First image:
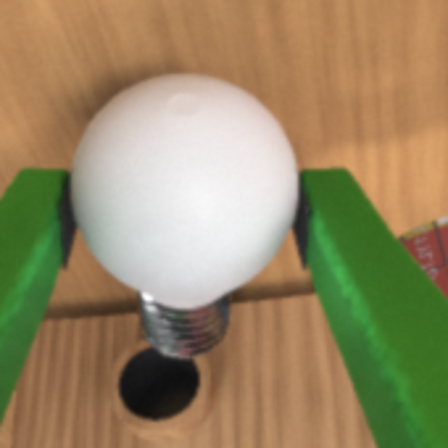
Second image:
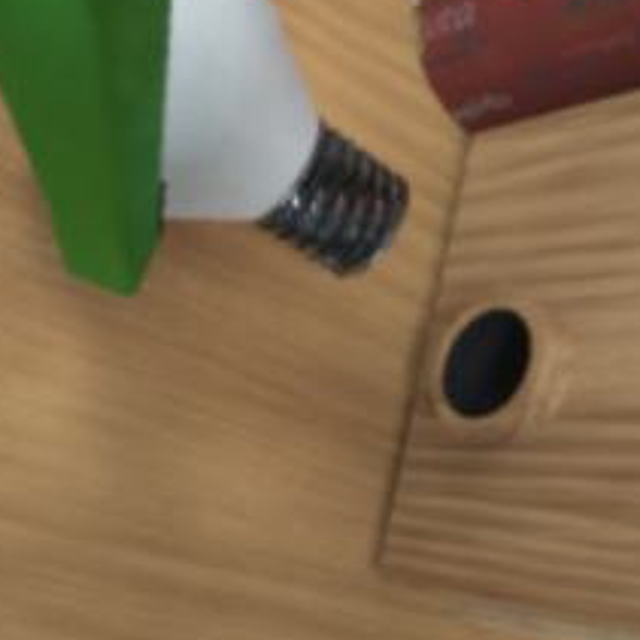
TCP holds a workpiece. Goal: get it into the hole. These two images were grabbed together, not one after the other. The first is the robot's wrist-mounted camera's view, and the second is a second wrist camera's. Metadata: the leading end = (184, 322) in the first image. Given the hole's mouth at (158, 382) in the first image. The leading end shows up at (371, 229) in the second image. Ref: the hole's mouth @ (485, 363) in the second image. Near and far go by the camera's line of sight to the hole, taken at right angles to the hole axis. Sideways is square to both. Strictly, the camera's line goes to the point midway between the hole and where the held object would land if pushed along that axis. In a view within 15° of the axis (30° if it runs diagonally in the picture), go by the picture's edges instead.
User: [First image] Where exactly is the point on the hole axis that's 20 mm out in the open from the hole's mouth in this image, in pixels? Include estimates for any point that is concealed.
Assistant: (136, 343)
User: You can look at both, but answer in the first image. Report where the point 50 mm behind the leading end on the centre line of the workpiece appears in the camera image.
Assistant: (184, 131)
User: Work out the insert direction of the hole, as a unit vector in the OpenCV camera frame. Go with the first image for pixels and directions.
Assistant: [0.19, 0.69, 0.69]
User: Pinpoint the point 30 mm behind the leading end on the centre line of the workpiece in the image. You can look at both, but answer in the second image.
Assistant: (201, 112)
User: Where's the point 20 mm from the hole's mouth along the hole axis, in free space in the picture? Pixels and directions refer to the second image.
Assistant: (392, 322)
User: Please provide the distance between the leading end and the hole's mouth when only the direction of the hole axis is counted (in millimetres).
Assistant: 27.9 mm
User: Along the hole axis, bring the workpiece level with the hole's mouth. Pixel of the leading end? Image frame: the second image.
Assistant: (502, 294)
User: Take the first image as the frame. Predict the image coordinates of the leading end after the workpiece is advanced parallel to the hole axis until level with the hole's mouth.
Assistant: (209, 379)
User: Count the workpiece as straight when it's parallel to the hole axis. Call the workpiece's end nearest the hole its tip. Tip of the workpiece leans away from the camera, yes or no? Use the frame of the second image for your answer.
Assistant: No
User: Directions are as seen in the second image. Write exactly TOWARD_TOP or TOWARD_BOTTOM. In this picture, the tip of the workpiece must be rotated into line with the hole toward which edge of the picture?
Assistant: TOWARD_TOP
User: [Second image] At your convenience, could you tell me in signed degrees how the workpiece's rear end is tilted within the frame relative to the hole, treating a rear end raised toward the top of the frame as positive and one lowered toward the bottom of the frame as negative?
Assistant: +8°
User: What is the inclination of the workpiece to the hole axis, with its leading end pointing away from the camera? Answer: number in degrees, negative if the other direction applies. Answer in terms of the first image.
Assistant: -2
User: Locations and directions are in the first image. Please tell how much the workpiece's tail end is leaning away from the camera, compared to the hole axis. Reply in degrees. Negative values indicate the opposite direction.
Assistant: 2
